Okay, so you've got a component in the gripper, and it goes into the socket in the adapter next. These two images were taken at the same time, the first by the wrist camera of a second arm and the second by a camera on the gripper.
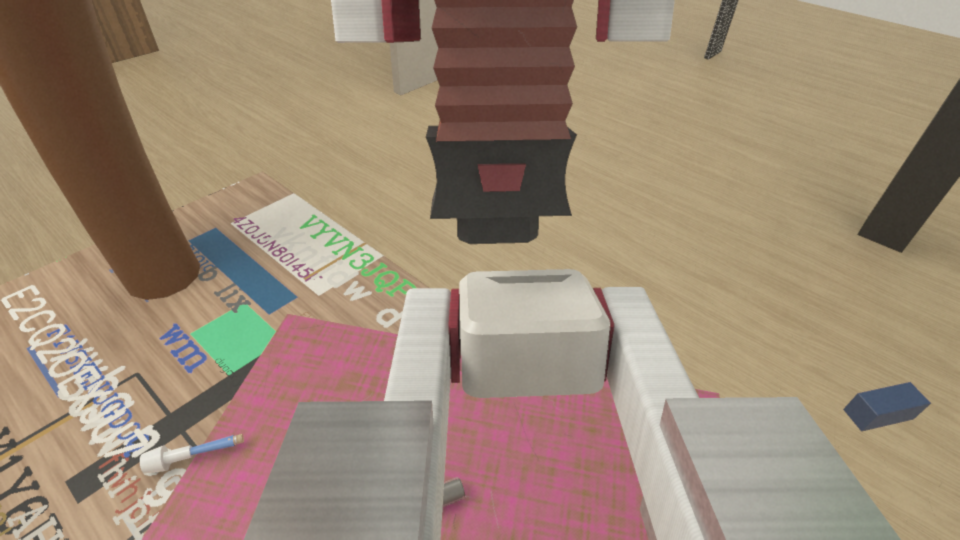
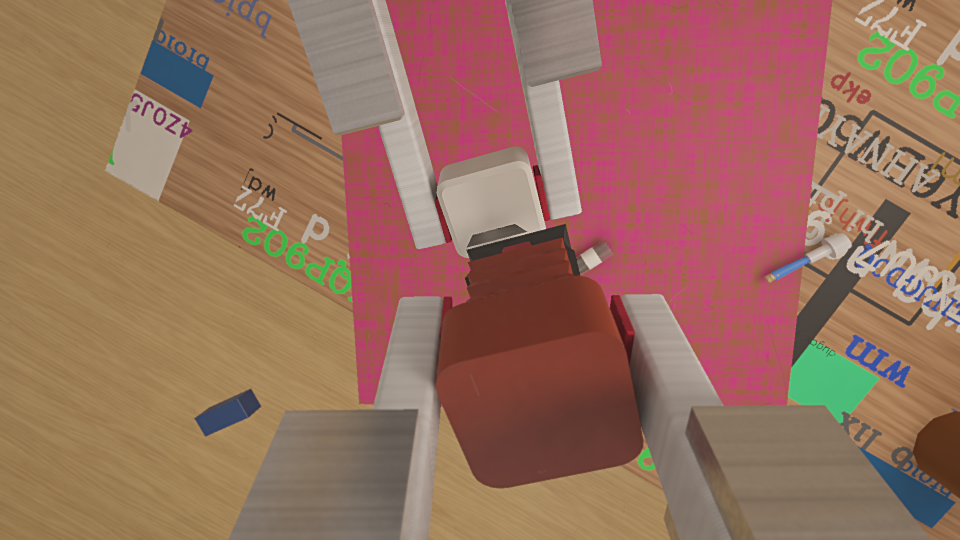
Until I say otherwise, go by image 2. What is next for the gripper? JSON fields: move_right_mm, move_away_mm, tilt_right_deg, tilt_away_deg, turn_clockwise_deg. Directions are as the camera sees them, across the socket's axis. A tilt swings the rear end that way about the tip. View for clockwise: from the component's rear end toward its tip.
{"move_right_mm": -7.0, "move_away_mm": -0.2, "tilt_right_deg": 0, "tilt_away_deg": 0, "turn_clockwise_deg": 0}
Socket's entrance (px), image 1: (529,279)
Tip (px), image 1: (498,241)
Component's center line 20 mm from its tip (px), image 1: (498,147)
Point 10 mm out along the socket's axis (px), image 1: (531,236)
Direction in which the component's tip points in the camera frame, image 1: [0.01, 0.91, 0.41]
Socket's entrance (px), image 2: (495,234)
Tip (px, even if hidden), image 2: (519,245)
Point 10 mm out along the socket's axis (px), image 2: (496,249)
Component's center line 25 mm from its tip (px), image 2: (525,290)
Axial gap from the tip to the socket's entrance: 8 mm
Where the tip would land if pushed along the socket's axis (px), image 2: (517,233)
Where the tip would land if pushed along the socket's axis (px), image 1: (498,277)
